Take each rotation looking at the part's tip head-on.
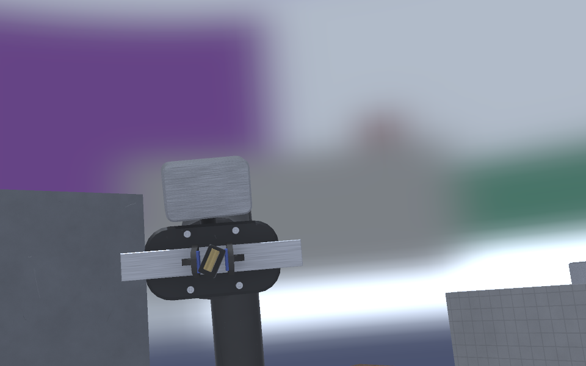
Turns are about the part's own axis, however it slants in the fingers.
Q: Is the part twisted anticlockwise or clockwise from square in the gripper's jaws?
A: Clockwise
